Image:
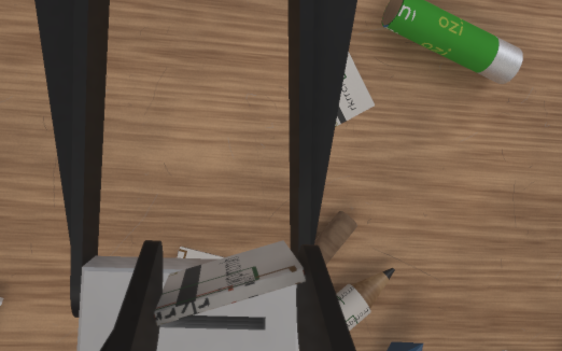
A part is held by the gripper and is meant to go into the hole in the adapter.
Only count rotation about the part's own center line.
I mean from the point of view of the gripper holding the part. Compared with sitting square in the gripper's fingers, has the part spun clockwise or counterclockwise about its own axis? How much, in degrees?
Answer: counterclockwise, 17.3°
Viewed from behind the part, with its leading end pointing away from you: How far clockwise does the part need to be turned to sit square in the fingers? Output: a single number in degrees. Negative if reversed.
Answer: 17.3
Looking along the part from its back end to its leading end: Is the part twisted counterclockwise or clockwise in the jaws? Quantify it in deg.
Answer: counterclockwise, 17.3°
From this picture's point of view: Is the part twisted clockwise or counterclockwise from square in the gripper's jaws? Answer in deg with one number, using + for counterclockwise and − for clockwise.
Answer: 17.3
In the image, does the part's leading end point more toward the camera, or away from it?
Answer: away
